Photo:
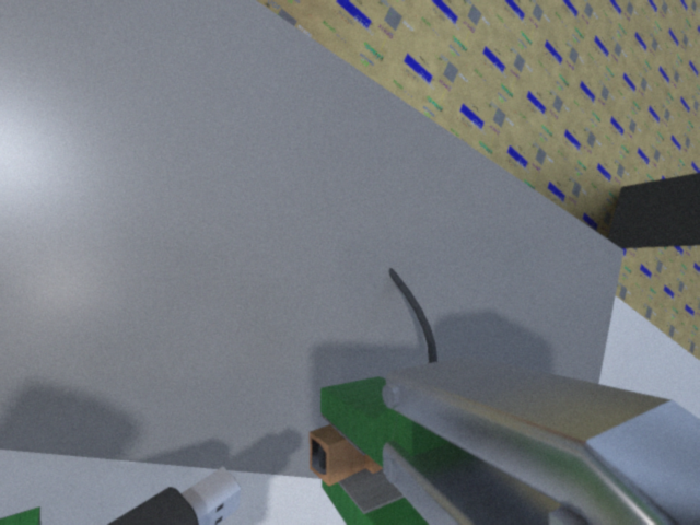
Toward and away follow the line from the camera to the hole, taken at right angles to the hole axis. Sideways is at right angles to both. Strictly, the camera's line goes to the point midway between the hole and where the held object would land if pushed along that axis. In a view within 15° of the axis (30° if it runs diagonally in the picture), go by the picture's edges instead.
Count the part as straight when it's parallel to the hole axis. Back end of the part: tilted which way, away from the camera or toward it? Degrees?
Toward the camera, 11.0°
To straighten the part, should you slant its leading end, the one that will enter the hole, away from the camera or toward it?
toward
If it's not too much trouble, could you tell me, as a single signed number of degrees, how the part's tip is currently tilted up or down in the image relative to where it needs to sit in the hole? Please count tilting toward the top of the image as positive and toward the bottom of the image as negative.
+12.7°
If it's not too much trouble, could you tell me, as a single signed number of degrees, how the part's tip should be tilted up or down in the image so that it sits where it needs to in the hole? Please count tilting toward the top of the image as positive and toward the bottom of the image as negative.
-12.7°
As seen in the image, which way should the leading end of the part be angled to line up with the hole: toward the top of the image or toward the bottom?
bottom
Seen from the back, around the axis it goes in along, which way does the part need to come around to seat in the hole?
Counterclockwise
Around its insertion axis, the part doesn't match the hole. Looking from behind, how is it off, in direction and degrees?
Clockwise by 15.6°
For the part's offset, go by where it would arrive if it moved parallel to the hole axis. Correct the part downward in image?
Yes
